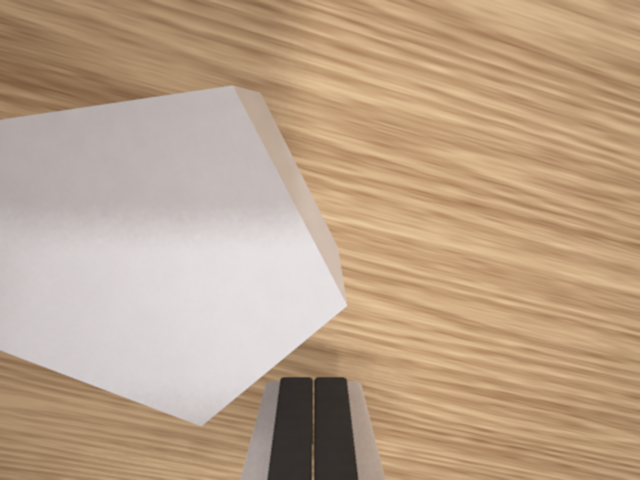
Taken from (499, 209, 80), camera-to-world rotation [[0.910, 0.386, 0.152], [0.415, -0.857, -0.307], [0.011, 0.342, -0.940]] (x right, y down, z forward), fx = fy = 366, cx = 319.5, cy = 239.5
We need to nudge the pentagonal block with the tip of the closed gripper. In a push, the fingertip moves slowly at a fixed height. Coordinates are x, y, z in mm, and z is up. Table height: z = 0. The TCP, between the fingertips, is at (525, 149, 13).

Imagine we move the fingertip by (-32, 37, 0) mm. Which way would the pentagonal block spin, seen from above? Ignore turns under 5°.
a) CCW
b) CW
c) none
a
